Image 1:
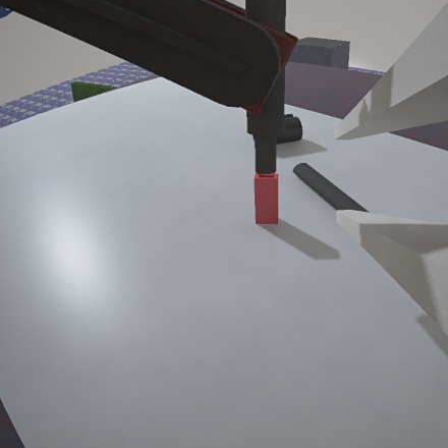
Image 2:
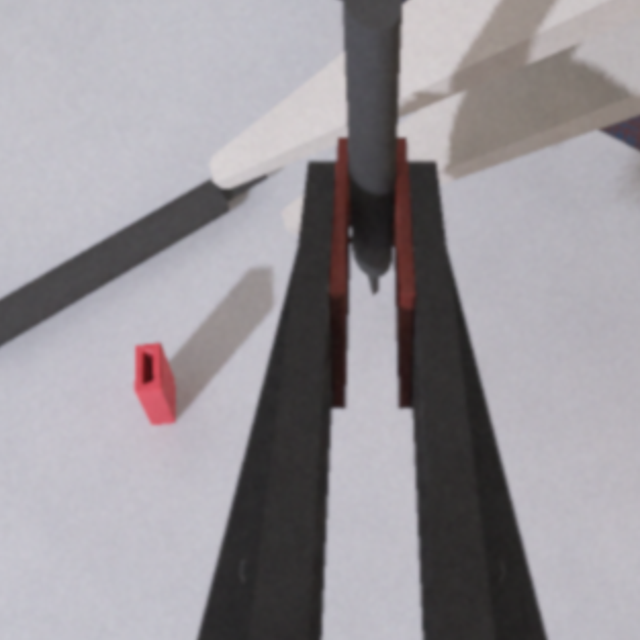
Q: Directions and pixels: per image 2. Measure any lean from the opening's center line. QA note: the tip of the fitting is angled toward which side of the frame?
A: Right
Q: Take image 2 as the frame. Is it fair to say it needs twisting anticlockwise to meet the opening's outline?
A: No
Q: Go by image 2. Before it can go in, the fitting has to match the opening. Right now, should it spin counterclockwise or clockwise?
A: clockwise
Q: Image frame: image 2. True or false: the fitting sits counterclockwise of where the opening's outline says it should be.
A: True.
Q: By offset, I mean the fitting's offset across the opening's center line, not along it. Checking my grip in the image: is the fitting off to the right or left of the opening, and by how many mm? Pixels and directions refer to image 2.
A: Right, 48 mm
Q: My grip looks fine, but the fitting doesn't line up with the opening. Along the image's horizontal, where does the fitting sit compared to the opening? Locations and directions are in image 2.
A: To the right of it.
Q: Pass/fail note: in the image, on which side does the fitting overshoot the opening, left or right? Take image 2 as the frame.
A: Right
